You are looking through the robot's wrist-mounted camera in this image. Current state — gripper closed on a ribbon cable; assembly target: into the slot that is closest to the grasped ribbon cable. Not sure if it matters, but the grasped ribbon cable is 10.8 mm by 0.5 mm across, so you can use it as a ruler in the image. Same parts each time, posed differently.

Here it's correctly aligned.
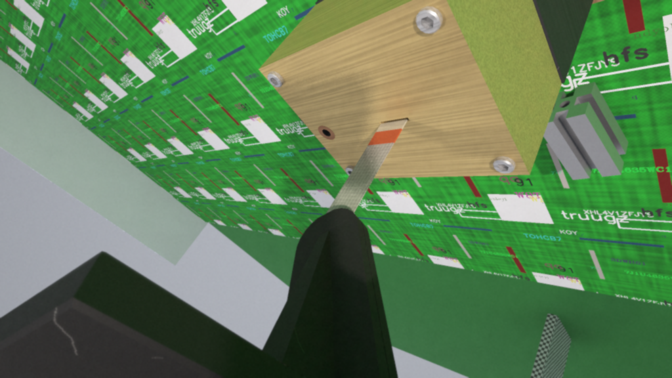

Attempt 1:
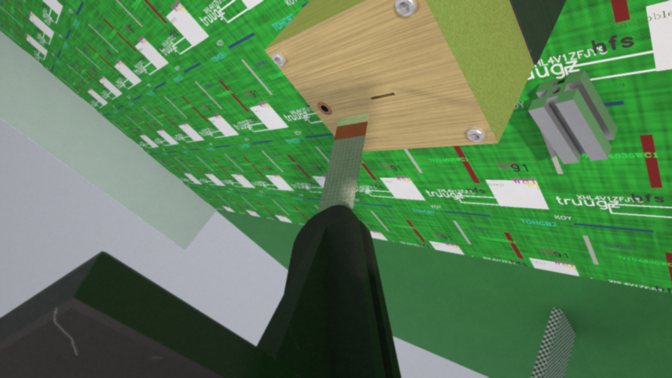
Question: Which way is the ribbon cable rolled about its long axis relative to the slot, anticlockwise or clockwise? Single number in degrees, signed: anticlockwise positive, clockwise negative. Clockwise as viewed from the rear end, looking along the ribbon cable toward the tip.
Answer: -16.1
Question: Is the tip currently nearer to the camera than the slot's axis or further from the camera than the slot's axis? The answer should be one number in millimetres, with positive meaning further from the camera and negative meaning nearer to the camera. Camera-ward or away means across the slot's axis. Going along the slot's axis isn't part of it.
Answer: -5
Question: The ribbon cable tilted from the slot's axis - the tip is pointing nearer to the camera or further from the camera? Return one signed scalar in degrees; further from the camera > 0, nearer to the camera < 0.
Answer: 13.2
